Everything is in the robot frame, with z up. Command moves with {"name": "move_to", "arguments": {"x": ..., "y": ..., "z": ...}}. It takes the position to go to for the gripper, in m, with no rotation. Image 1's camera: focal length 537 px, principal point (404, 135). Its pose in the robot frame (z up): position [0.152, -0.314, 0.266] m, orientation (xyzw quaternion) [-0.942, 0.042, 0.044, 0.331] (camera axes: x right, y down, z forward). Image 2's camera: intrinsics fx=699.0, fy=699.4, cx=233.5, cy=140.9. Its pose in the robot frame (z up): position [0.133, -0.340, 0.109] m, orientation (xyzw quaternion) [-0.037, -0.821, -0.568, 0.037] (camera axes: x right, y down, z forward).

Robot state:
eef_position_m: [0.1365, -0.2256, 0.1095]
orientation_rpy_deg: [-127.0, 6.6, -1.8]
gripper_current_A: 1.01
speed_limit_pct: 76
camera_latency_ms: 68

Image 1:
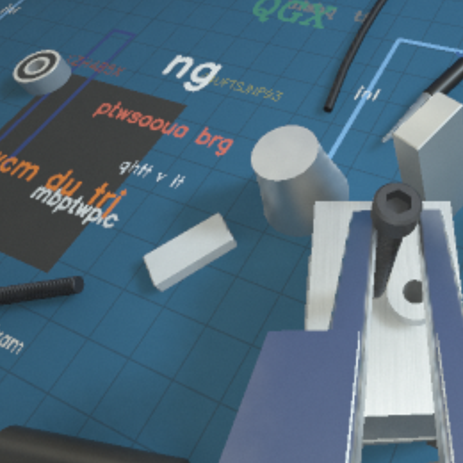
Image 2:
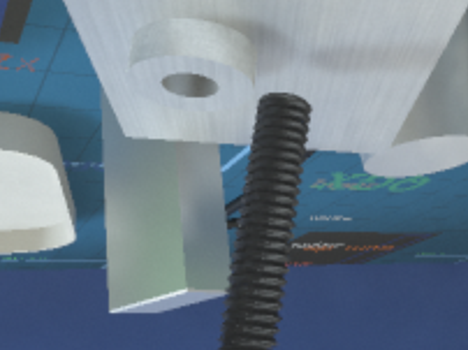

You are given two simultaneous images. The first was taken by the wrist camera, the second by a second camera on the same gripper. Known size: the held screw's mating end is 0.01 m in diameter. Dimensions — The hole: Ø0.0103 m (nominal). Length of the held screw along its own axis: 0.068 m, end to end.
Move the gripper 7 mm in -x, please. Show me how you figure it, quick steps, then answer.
Now at [0.1365, -0.2256, 0.1095]
Move by [-0.0070, 0.0000, 0.0000]
x: 0.1365 - 0.0070 = 0.1295
y: -0.2256 + 0.0000 = -0.2256
z: 0.1095 + 0.0000 = 0.1095
Answer: {"name": "move_to", "arguments": {"x": 0.1295, "y": -0.2256, "z": 0.1095}}
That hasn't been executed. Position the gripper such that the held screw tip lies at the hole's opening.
{"name": "move_to", "arguments": {"x": 0.1531, "y": -0.2271, "z": 0.1048}}
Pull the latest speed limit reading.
76%
